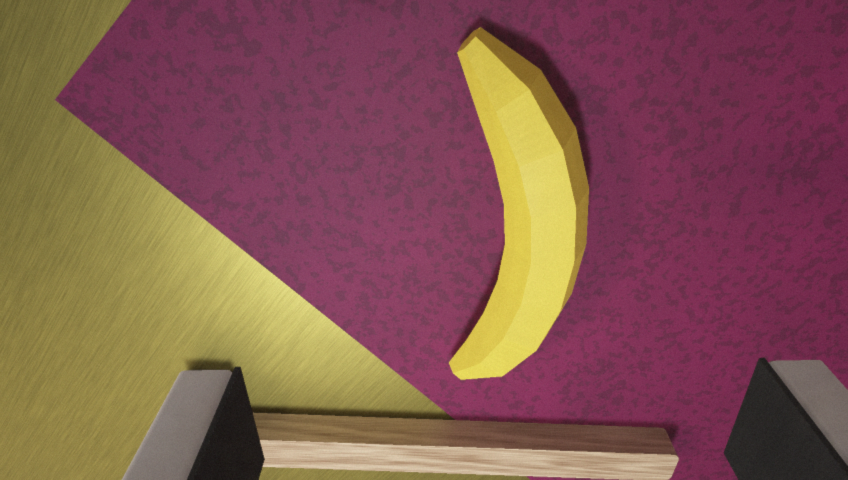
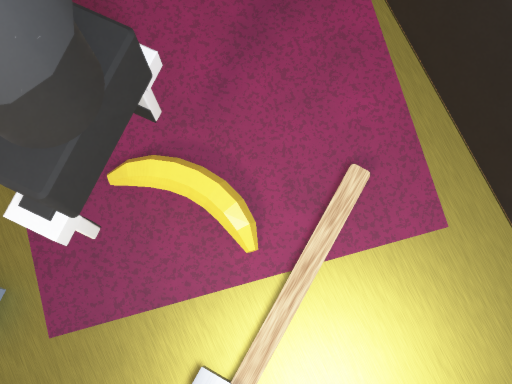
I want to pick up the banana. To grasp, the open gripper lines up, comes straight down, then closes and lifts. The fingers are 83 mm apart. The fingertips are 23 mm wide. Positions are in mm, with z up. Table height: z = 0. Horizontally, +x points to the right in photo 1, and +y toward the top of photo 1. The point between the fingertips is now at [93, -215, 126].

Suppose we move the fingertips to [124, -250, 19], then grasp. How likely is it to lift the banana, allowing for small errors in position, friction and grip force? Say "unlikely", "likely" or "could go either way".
could go either way

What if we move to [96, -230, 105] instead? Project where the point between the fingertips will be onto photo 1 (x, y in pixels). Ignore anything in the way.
[494, 382]

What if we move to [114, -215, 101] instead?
[583, 318]
